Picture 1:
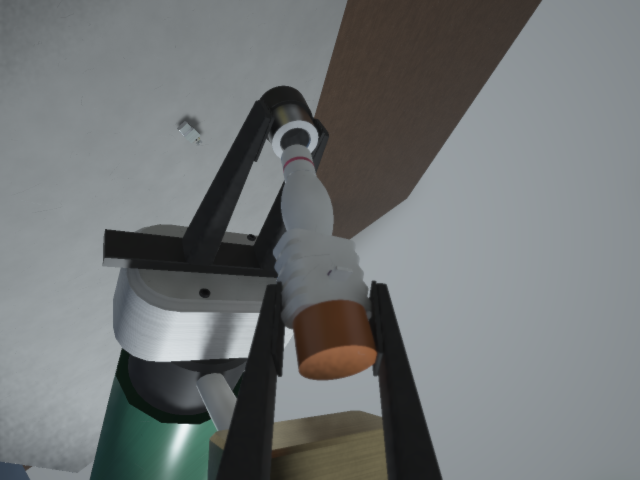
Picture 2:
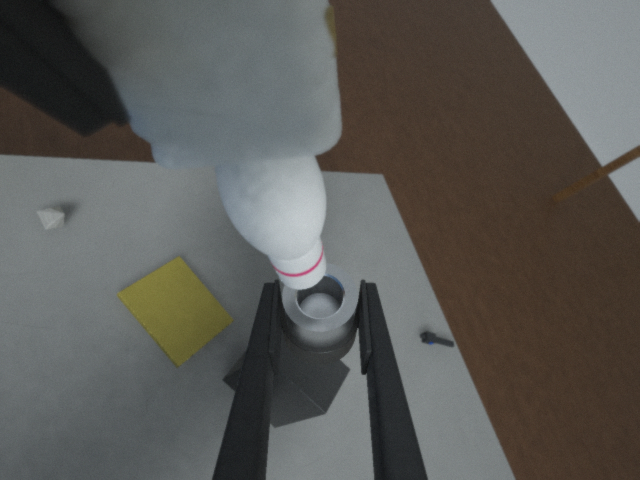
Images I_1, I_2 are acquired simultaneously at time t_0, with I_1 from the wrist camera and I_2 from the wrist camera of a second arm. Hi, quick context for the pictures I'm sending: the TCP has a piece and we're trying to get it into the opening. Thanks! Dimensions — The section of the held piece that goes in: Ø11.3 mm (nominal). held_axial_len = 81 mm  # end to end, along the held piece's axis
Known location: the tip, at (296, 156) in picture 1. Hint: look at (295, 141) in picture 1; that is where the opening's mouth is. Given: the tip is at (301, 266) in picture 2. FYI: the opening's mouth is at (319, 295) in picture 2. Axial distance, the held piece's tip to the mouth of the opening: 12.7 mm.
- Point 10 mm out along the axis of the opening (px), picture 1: (302, 156)
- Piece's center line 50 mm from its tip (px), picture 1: (317, 262)
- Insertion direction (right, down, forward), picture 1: [-0.30, -0.74, 0.61]
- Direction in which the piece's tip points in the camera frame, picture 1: [-0.17, -0.76, 0.63]
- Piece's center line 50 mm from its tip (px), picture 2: (235, 87)
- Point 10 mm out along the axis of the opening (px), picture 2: (319, 276)
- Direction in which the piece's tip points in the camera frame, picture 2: [0.12, 0.48, 0.87]
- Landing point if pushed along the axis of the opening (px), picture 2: (303, 291)
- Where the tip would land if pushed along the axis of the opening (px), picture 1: (287, 136)
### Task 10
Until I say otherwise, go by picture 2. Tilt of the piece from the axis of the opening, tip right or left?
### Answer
Right
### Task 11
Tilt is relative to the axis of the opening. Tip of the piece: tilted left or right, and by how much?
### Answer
Right by 7.0°
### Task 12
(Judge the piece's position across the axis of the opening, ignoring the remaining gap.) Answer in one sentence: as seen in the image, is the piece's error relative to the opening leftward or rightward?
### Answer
Its error is leftward.
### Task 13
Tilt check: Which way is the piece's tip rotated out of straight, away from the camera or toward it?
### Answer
The tip is rotated 3.2° away from the camera.
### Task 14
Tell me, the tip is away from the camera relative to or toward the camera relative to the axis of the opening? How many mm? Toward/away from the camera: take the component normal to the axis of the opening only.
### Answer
Away, 1.3 mm
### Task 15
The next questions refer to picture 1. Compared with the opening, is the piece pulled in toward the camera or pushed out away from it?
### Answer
Pulled in
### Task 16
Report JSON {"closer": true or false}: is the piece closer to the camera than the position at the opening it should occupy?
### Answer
{"closer": true}
